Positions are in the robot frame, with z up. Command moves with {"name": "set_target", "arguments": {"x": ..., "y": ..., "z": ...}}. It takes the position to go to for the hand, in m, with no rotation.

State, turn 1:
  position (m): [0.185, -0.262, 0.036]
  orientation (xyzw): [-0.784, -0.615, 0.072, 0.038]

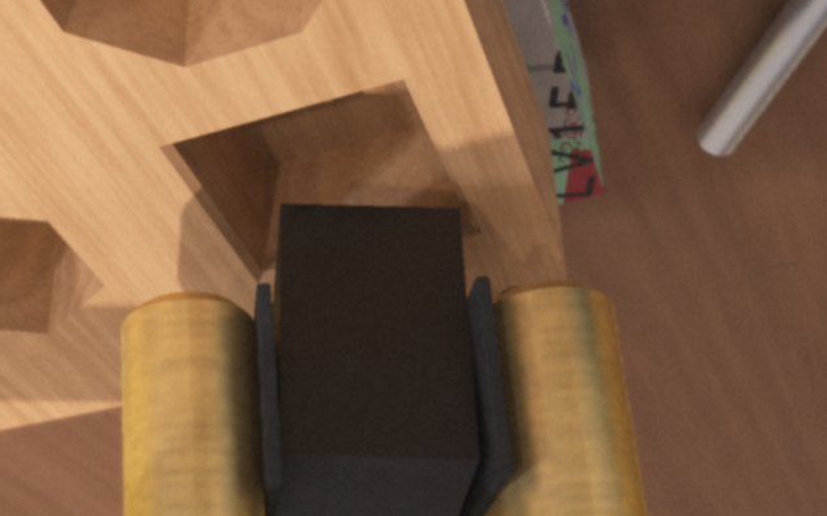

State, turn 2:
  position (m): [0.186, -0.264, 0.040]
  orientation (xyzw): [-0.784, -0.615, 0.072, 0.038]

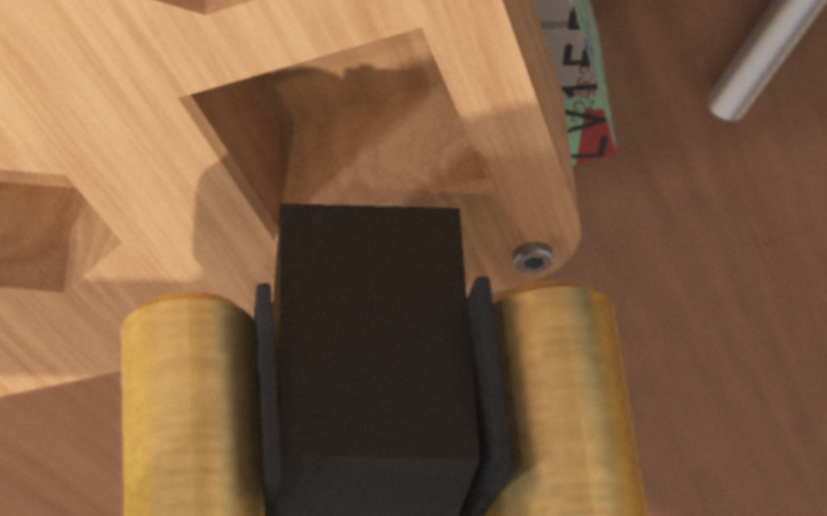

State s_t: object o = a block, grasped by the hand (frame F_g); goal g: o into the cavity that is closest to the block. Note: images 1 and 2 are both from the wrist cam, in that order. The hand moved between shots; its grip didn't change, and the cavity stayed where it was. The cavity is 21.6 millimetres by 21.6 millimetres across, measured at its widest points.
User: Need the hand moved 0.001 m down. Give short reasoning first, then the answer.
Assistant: Now at [0.186, -0.264, 0.040]
Move by [0.000, 0.000, -0.001]
x: 0.186 + 0.000 = 0.186
y: -0.264 + 0.000 = -0.264
z: 0.040 - 0.001 = 0.039
Answer: {"name": "set_target", "arguments": {"x": 0.186, "y": -0.264, "z": 0.039}}
